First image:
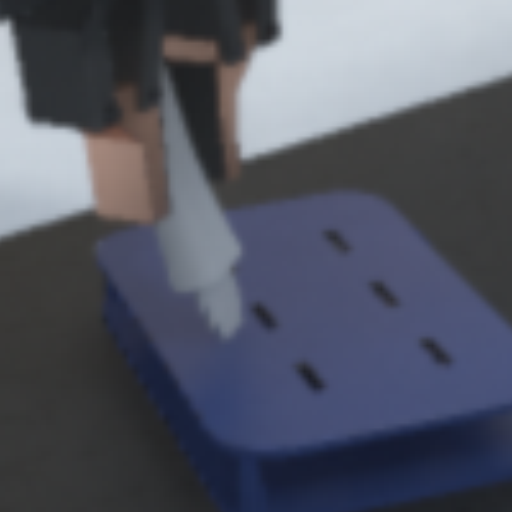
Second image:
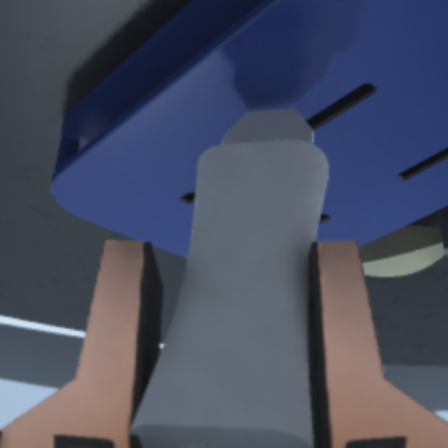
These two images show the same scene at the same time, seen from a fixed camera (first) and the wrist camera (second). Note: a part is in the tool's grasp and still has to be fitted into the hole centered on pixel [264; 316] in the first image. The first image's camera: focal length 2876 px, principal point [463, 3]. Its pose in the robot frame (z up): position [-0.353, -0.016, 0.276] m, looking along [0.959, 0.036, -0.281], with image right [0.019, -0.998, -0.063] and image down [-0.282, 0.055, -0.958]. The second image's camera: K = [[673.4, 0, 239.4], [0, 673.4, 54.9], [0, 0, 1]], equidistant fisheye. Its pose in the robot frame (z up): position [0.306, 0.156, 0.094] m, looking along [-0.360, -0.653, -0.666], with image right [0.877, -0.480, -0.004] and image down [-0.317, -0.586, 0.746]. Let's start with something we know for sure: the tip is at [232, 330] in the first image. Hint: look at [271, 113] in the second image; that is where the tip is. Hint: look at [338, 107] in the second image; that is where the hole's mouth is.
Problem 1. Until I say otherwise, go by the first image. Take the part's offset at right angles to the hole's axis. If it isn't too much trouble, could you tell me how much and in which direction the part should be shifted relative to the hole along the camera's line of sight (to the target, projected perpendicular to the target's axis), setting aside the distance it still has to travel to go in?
10.2 mm away from the camera

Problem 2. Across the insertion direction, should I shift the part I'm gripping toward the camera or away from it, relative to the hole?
I should shift it away from the camera.

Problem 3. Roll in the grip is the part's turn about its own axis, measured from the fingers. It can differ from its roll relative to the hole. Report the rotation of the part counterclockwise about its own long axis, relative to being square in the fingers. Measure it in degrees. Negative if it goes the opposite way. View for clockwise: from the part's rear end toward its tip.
+11

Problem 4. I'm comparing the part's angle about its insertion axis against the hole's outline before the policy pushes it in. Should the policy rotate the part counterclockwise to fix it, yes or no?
Yes.

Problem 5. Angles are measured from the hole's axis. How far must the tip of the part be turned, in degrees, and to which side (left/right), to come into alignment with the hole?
16 degrees, left

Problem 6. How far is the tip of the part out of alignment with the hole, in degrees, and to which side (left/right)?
16 degrees, right

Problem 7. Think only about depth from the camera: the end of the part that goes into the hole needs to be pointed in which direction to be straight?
Away from the camera

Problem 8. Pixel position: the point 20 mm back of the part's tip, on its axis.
[201, 253]

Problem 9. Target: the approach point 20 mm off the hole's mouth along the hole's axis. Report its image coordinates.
[256, 236]

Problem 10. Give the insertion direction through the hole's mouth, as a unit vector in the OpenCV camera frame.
[0.06, 0.96, 0.28]

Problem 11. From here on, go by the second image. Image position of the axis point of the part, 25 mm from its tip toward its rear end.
[257, 211]

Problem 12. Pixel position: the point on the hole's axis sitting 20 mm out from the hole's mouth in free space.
[348, 201]

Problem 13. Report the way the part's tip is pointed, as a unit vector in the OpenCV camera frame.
[0.12, -0.54, 0.83]

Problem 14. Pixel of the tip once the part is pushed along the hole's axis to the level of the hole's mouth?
[271, 107]

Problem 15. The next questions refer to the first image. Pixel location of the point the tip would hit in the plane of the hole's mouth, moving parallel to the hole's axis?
[233, 335]

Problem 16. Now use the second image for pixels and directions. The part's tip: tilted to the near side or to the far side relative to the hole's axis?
Far side

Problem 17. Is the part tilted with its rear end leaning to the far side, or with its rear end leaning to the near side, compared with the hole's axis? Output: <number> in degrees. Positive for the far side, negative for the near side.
-16
